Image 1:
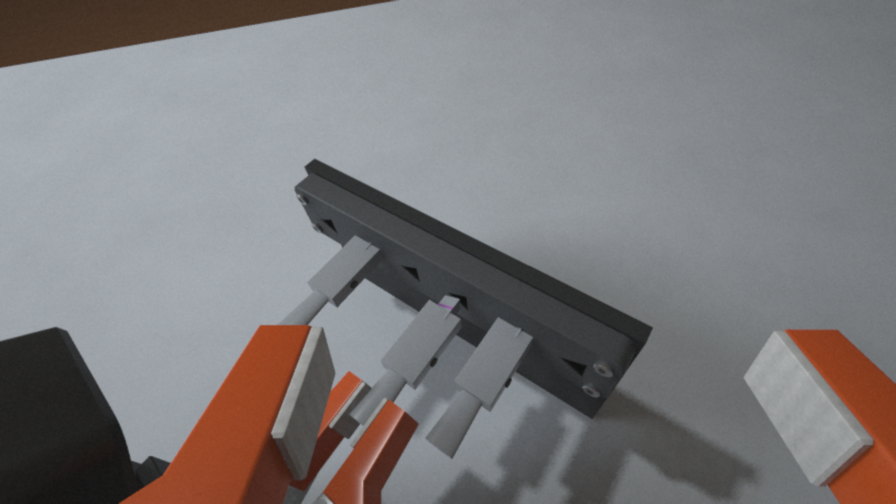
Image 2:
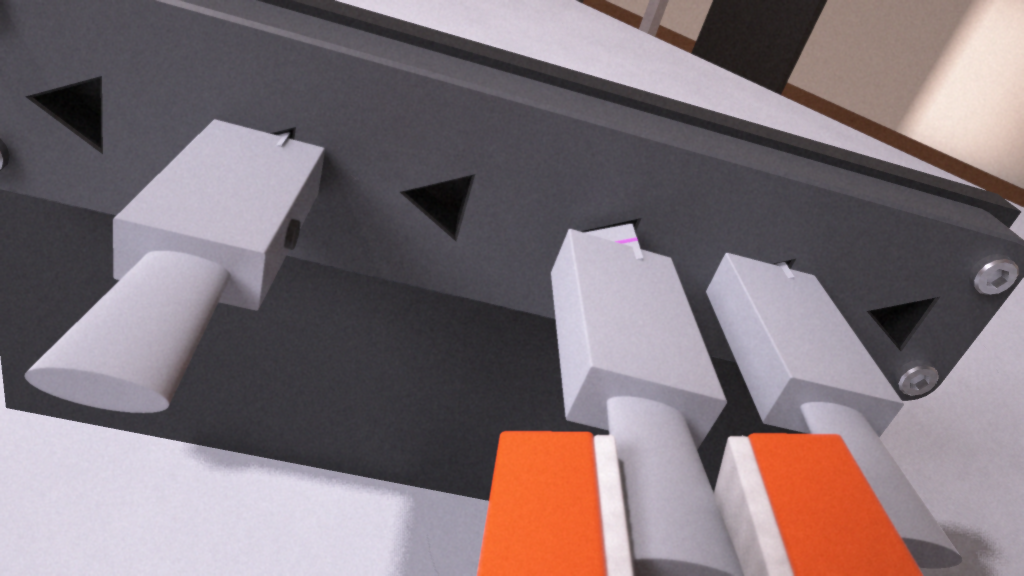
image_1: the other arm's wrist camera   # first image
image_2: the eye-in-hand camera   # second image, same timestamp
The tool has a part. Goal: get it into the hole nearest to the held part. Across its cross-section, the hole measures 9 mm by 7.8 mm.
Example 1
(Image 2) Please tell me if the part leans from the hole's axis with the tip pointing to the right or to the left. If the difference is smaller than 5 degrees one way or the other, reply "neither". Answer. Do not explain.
neither
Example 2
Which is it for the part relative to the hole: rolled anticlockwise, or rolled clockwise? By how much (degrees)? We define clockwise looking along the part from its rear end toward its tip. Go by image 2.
Clockwise, 1.9 degrees
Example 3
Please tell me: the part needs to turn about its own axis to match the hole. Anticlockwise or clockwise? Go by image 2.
Anticlockwise
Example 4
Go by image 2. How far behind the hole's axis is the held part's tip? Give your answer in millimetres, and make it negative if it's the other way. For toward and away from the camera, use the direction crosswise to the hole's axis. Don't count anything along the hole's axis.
-2
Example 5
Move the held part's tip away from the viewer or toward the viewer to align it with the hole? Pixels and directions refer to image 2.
Away
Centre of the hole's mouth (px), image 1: [460, 300]
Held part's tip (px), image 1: [455, 301]
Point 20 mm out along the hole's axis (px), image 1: [427, 343]
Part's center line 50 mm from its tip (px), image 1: [361, 422]
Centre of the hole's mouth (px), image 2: [607, 245]
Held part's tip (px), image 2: [605, 242]
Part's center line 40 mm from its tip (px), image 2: [660, 471]
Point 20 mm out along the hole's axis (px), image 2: [628, 332]
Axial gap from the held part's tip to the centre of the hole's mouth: 2 mm
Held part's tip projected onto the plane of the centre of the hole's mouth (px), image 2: [603, 235]
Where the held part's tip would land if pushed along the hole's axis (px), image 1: [458, 297]
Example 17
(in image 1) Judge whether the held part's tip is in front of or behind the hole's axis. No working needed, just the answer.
In front
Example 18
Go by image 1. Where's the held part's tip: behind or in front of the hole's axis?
In front
